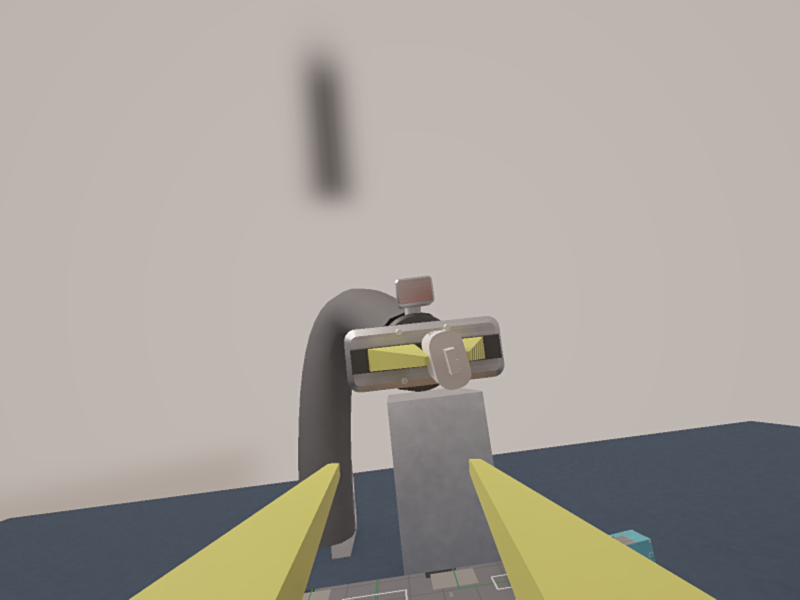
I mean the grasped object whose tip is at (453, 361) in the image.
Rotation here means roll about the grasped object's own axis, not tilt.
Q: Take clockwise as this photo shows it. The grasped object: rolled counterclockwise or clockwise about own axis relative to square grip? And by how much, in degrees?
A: counterclockwise, 9.1°
